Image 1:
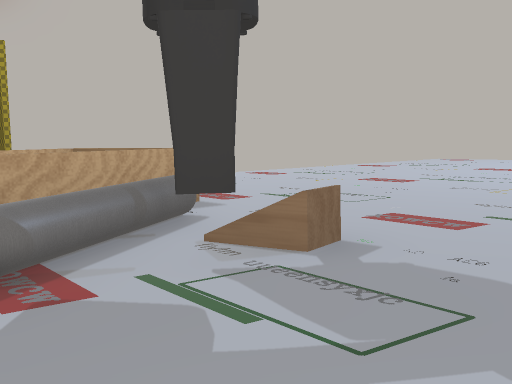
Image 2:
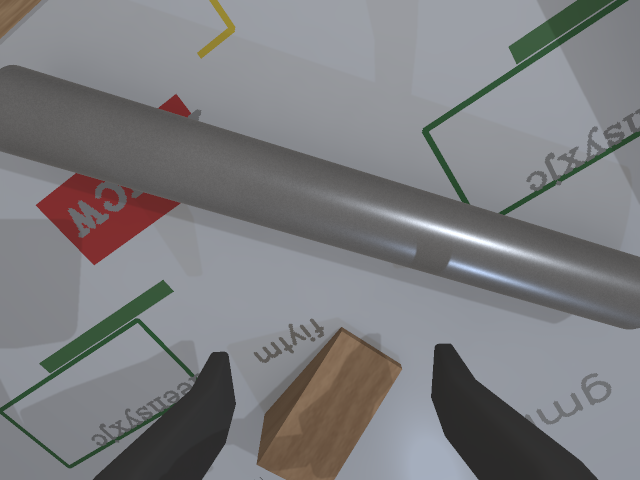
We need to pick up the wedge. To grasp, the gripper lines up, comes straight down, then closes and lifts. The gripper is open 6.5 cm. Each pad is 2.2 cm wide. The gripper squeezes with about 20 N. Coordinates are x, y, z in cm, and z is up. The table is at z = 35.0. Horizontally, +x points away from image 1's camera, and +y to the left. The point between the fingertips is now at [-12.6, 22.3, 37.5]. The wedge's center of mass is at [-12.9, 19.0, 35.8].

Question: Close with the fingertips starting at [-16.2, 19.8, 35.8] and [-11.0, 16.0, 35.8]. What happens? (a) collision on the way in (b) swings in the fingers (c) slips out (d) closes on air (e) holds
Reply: e
